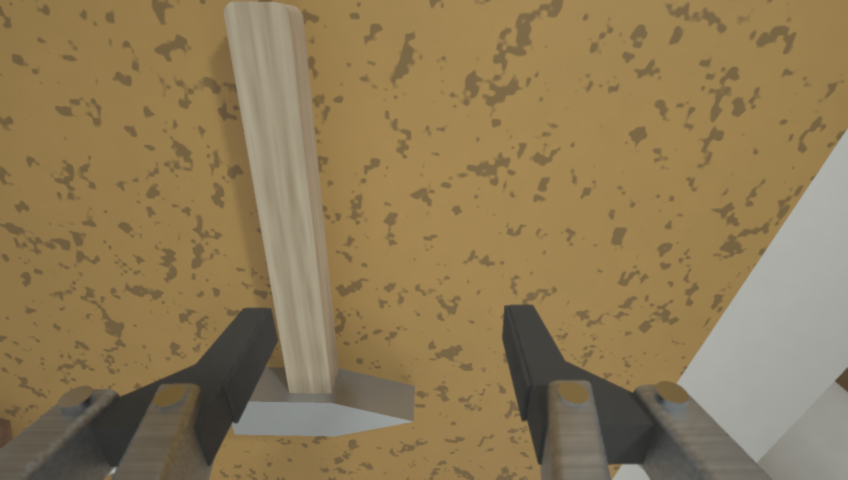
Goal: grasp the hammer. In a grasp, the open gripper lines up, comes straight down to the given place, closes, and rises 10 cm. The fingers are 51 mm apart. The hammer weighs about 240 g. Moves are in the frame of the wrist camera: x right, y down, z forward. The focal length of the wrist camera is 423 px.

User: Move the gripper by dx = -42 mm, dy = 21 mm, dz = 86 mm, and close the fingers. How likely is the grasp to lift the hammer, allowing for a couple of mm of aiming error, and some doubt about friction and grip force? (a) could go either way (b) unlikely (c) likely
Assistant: c

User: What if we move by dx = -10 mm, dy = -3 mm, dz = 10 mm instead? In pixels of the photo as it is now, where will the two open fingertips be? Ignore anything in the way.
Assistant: (247, 305) and (453, 303)

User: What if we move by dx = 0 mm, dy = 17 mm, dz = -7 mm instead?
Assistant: (264, 409) and (508, 408)

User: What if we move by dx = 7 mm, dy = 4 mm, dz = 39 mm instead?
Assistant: (340, 313) and (501, 311)

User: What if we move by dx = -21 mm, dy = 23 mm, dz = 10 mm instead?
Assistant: (205, 407) and (409, 405)

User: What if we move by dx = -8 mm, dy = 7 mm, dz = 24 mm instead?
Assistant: (277, 332) and (459, 330)
